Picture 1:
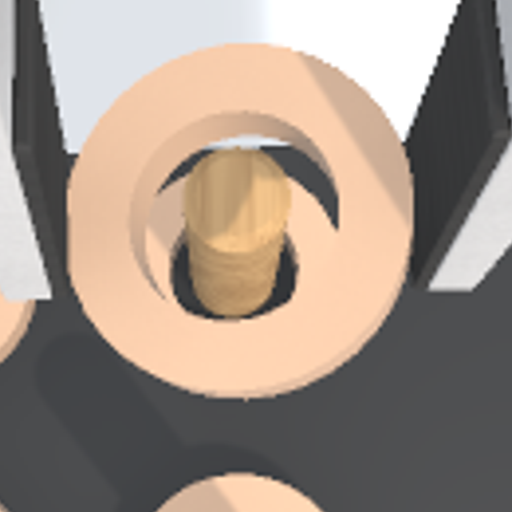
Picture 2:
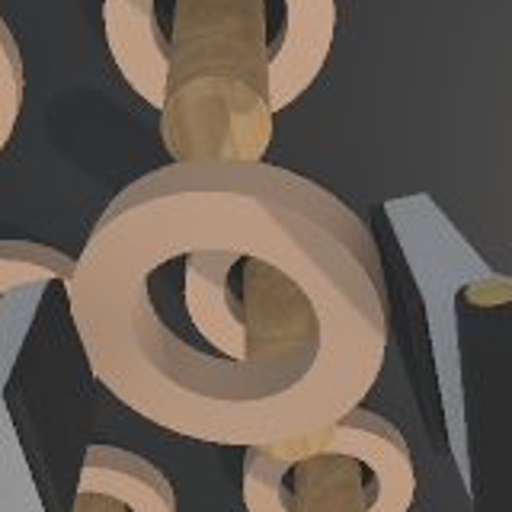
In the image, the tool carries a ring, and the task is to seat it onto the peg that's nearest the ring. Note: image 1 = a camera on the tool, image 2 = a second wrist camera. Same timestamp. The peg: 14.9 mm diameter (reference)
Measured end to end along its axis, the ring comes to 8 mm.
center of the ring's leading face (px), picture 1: (242, 234)
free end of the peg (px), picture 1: (236, 195)
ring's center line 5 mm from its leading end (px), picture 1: (235, 222)
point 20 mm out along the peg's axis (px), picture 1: (239, 142)
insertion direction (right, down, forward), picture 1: [0.06, 0.08, 0.99]
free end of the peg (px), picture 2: (216, 134)
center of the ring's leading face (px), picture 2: (235, 291)
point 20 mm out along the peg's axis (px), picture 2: (214, 209)
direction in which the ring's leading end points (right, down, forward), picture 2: [0.17, -0.61, 0.77]
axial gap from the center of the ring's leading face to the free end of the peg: 21.2 mm
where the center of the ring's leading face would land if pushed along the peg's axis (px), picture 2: (234, 205)
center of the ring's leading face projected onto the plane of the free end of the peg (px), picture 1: (239, 276)

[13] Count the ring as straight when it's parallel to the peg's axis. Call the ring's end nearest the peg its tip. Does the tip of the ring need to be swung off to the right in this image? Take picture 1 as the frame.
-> No.

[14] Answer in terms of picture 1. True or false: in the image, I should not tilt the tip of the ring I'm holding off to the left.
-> False

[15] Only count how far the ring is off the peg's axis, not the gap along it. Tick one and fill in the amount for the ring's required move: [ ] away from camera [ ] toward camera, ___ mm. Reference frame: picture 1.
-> Away from camera, 11.1 mm

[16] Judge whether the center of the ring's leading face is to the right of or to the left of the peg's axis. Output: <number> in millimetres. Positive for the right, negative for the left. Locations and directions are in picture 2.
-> 2.7

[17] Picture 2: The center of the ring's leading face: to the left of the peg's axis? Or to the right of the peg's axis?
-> right

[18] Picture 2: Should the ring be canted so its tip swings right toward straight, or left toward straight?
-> Left

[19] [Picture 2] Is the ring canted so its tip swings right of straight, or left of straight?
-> Right
